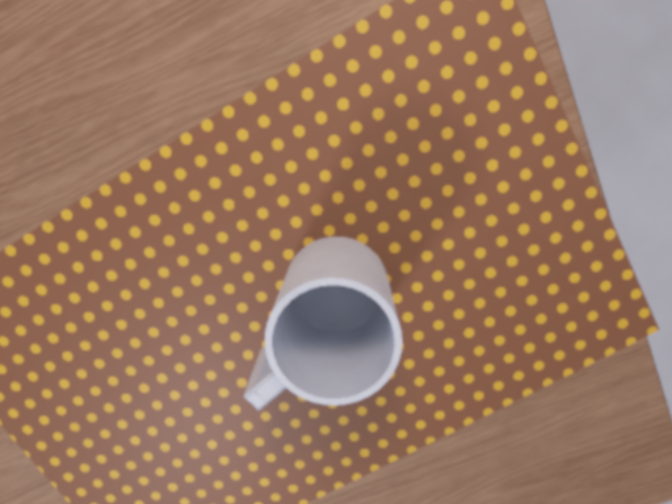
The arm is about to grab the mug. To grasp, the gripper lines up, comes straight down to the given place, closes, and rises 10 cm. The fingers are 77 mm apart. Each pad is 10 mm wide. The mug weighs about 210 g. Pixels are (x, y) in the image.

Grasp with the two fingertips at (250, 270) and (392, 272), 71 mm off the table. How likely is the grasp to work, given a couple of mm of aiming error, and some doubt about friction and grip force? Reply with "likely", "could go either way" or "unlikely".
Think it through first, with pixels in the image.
Way in: clear.
The fingers overlap it by 28 mm from their tips.
They meet a corner or a slope.
That's too steep for friction to hold.
Answer: unlikely
